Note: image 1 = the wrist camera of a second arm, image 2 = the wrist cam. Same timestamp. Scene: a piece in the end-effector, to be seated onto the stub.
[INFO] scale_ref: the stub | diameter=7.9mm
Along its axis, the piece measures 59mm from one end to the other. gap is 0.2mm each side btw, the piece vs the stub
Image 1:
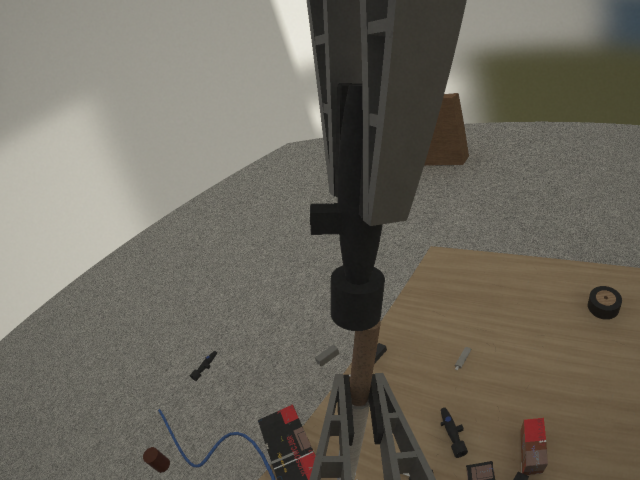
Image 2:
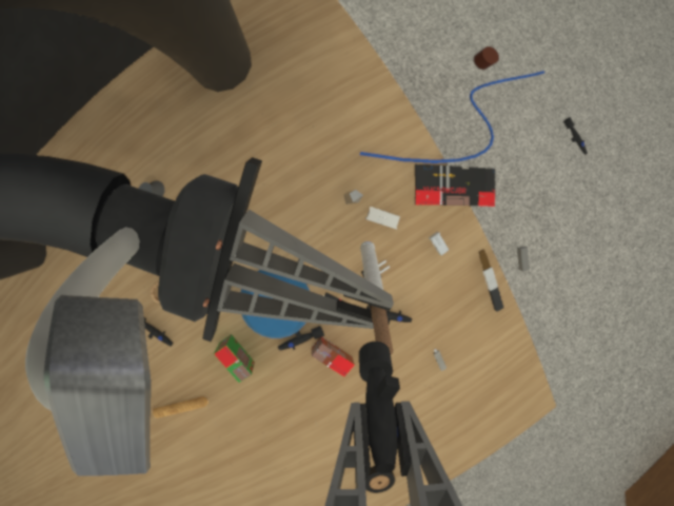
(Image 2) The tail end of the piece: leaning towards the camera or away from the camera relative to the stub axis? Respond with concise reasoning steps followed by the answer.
Leading end at (374, 353)
50 mm back along its center line: (383, 446)
If it were straight, that would be at (385, 449)
The difference has a component of 3.0 px towards the camera
At about 1.56 px/mm, that's 3.0 / 1.56 = 1.9 mm
Its tail end leans asin(1.9 / 50) = 2° that way, so its leading end points away from the camera
Answer: towards

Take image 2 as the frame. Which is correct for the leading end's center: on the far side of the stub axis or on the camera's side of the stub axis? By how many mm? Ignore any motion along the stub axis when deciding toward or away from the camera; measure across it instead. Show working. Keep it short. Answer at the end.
Image 2: leading end at (374, 353), stub at (385, 351)
Image 1: leading end at (355, 314), stub at (368, 321)
Let g be the gap along the axis, d the offset away from image 2's camera, and s the offset to the right in image 2
s ≈ -4.9 mm
In image 2 it looks -0.2 mm out along the axis: 0.67 g + 0.74 d + 0.02 s = -0.2
In image 1 it looks -3.7 mm across the axis (right is positive): 0.74 d - 0.67 s = -3.7
Solving: g = 10.3 mm, d = -9.4 mm
Answer: camera's side, 9.4 mm

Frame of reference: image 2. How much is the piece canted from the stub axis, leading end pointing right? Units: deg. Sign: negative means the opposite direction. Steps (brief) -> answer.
Leading end at (374, 353)
50 mm back along its center line: (383, 446)
If it were straight, that would be at (385, 449)
The difference has a component of 1.7 px left
At about 3.01 px/mm, that's 1.7 / 3.01 = 0.6 mm
Its tail end leans asin(0.6 / 50) = 1° that way, so its leading end points right
Answer: 1
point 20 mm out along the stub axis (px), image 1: (374, 267)
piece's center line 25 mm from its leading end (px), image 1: (360, 233)
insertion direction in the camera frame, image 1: [-0.01, 0.88, 0.47]
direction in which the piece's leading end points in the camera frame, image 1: [0.02, 0.87, 0.50]
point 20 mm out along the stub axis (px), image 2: (389, 381)
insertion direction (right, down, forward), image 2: [0.00, -0.46, 0.89]
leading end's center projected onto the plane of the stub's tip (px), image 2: (372, 338)
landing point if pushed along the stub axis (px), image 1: (353, 341)

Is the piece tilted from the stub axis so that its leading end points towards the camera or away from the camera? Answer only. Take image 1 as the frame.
away

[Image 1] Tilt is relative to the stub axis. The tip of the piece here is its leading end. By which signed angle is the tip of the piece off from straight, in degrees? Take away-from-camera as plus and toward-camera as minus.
+2°
